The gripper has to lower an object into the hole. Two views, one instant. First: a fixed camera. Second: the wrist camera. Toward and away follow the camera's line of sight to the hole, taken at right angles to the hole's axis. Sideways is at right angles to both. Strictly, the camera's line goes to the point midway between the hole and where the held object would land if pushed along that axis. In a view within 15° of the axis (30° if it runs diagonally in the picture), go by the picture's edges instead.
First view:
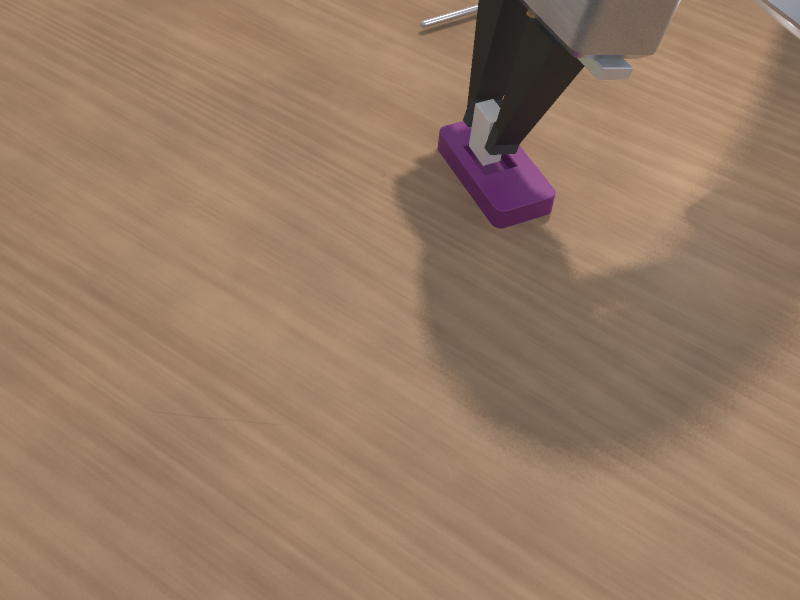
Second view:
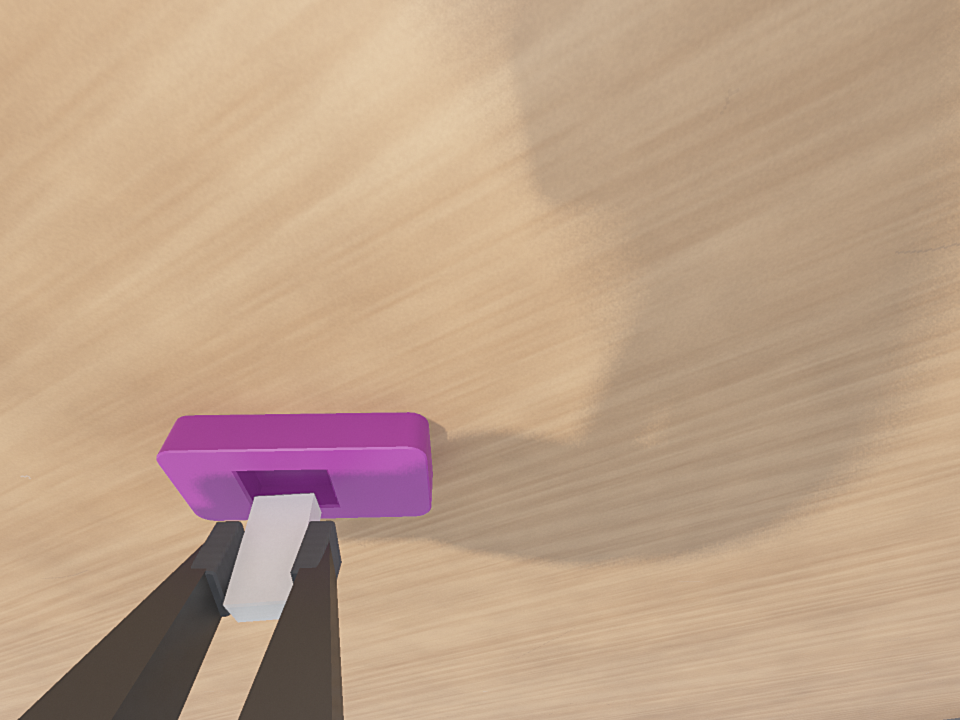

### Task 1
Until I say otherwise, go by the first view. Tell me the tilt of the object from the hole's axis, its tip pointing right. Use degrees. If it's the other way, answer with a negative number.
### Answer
-1.4
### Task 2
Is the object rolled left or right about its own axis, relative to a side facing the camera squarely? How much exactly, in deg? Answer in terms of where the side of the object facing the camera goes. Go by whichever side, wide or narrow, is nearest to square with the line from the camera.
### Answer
right, 34.5 deg
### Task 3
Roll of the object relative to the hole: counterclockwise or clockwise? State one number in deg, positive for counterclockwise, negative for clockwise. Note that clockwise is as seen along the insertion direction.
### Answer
0.0
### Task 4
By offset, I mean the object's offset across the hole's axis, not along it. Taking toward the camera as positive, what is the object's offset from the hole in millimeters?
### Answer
1.8 mm
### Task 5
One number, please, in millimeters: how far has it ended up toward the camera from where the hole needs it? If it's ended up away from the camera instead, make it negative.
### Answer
+1.8 mm
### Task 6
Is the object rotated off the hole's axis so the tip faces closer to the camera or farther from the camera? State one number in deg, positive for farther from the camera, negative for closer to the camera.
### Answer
2.1
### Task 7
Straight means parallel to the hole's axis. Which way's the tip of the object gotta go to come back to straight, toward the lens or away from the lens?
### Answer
Toward
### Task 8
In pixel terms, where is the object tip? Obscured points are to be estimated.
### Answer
(484, 154)
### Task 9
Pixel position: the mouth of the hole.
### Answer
(489, 155)
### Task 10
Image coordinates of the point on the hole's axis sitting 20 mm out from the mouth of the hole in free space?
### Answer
(494, 124)
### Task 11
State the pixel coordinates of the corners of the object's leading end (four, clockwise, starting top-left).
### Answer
(469, 146), (485, 142), (498, 161), (483, 165)
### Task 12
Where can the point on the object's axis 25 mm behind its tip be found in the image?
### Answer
(490, 116)
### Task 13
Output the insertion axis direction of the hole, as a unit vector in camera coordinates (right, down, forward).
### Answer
[-0.04, 0.65, 0.75]
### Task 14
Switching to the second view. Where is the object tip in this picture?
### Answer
(289, 503)
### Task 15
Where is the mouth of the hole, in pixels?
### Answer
(288, 490)
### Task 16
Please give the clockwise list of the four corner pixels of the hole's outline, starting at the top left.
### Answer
(234, 472), (325, 470), (337, 506), (254, 508)
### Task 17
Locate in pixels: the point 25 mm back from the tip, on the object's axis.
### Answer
(267, 596)
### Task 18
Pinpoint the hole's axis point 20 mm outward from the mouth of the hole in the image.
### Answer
(268, 562)
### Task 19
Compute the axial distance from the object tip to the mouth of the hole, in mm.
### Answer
1.9 mm
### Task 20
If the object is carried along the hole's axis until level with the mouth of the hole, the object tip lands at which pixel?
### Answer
(291, 497)
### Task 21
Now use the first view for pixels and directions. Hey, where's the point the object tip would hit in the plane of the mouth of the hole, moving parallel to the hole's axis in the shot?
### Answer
(483, 156)
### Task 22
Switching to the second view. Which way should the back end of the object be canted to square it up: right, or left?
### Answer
It should be canted left.
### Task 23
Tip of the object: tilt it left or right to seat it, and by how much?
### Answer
Right by 2.3°
